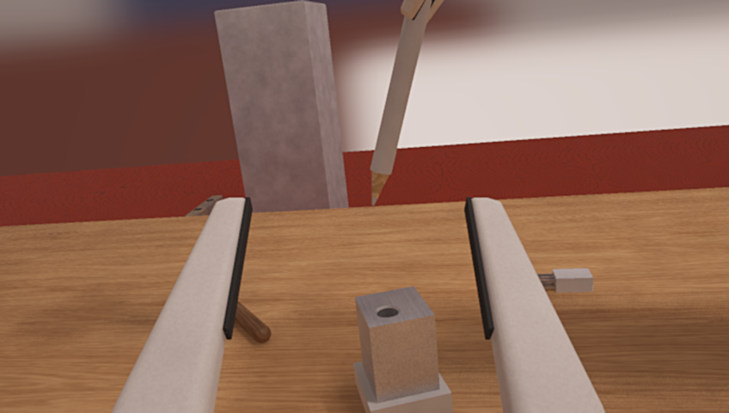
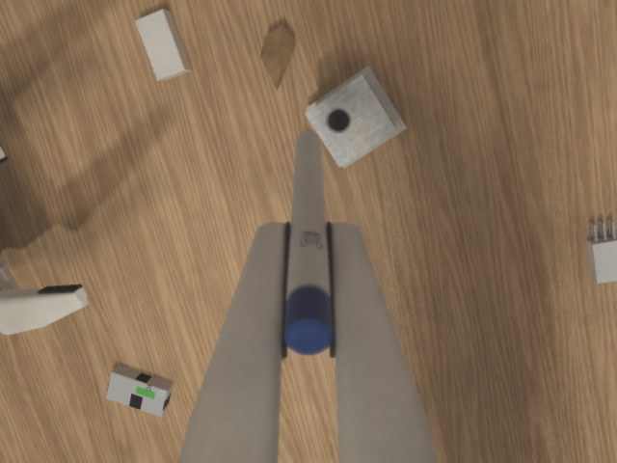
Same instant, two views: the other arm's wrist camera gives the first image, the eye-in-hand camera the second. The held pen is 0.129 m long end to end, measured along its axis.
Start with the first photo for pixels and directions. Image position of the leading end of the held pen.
(372, 205)
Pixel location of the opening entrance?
(387, 311)
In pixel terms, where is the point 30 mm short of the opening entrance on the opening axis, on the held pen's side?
(382, 257)
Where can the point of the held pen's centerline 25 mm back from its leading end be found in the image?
(384, 153)
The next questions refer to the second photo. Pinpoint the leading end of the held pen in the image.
(308, 128)
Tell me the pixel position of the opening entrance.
(338, 120)
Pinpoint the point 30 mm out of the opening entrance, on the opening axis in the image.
(332, 123)
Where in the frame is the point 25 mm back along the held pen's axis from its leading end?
(308, 150)
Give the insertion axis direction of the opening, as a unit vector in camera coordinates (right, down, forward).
[0.15, -0.25, 0.96]
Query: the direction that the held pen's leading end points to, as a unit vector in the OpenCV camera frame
[0.00, -0.51, 0.86]
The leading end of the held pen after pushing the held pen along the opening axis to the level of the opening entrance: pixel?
(325, 121)
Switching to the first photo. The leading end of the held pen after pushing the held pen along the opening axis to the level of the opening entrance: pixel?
(384, 317)
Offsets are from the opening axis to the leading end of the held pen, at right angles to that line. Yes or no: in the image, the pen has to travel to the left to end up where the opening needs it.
No
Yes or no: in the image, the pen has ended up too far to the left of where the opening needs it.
Yes
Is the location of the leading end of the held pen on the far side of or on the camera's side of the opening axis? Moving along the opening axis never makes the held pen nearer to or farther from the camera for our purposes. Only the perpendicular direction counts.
camera's side
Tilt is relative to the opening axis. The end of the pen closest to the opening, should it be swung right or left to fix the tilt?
It should be swung right.
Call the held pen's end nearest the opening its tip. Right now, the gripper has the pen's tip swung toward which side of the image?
Left
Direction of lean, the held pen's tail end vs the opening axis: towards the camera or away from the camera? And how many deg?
2° away
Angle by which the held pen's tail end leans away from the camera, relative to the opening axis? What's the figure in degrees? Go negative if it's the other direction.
2
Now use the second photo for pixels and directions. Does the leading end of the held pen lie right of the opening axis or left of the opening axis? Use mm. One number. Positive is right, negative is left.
-7
